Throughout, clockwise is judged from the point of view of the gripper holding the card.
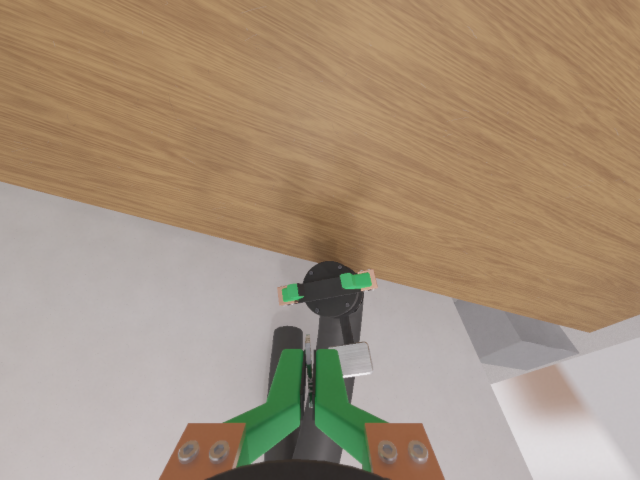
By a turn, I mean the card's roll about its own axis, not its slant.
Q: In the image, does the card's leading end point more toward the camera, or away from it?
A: away
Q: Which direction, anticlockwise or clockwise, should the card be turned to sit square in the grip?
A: clockwise
